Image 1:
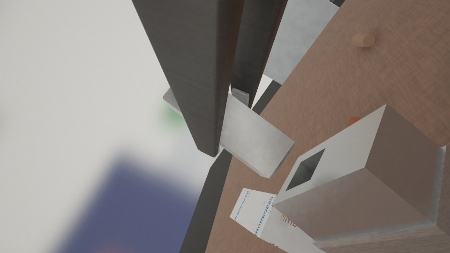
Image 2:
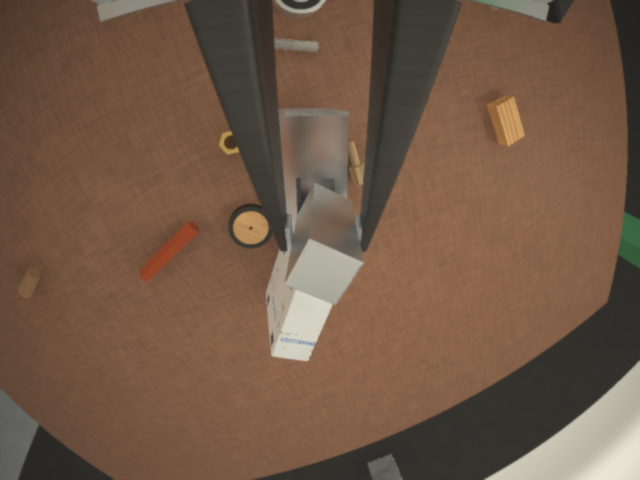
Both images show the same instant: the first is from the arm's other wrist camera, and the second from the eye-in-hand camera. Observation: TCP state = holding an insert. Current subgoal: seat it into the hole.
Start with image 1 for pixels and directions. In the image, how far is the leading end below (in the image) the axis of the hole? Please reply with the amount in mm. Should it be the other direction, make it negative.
5.3

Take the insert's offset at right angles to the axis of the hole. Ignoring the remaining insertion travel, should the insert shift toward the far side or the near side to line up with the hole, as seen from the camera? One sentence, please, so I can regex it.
It should shift toward the far side.

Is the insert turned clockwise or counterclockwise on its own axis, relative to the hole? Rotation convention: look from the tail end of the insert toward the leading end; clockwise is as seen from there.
Clockwise

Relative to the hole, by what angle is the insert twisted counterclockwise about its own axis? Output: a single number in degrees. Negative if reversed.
-27

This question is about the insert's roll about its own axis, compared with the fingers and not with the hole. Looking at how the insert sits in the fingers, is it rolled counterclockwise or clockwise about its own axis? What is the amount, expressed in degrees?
Clockwise, 27°
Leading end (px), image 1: (278, 161)
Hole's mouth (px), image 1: (305, 170)
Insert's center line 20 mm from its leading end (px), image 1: (247, 138)
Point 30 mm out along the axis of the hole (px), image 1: (261, 134)
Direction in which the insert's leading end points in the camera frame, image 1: [0.80, 0.60, -0.04]
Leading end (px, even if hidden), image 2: (323, 207)
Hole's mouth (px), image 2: (315, 196)
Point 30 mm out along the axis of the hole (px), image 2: (312, 214)
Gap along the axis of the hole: 13.9 mm
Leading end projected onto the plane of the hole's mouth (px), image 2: (324, 199)
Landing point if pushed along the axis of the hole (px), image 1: (299, 178)

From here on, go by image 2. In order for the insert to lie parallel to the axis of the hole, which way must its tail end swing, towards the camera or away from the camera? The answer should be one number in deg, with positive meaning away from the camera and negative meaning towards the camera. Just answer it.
-3

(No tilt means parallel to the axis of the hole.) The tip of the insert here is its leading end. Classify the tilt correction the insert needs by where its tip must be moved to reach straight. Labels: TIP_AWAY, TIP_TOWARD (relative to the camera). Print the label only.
TIP_AWAY
